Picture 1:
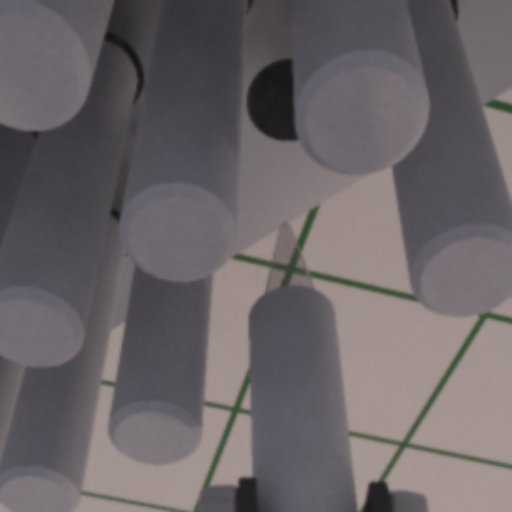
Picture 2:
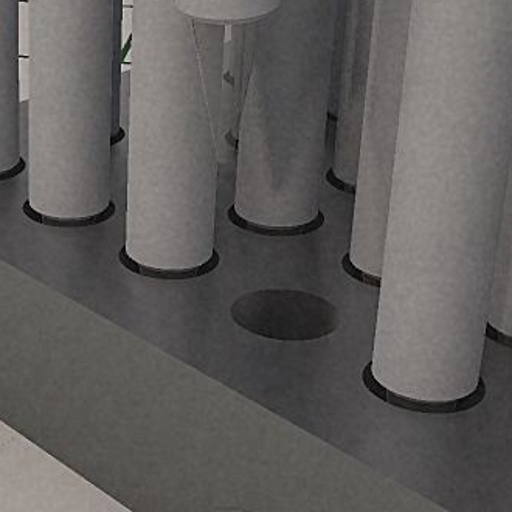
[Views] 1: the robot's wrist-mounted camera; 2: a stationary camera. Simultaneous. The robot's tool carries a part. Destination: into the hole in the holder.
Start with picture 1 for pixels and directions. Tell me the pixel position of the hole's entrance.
x=289, y=101
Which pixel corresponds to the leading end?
x=285, y=226
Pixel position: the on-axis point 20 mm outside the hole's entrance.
x=291, y=168
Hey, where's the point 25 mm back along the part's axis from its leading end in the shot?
x=293, y=340
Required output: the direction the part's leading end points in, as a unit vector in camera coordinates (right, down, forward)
[0.01, -0.78, 0.63]
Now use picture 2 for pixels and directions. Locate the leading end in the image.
x=224, y=160
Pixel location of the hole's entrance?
x=285, y=314
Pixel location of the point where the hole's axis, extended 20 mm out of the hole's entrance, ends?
x=296, y=173
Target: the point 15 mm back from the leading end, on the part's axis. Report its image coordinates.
x=226, y=48
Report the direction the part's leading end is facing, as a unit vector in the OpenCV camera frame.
[0.08, 0.89, 0.46]
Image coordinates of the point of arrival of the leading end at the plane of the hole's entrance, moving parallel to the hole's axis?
x=215, y=313
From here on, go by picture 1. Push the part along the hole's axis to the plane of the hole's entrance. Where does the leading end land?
x=284, y=152
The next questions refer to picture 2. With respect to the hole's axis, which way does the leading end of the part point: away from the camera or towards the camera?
away
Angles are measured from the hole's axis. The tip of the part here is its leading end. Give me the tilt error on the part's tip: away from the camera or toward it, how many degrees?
Away from the camera, 3°
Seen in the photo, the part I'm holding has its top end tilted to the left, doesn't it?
Yes
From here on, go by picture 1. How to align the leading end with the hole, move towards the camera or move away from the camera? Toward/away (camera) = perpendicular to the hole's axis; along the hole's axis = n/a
towards
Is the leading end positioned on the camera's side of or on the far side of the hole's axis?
far side
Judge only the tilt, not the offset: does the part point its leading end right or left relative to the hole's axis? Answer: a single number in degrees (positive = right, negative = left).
-2
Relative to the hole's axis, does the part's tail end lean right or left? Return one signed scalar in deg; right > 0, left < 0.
2
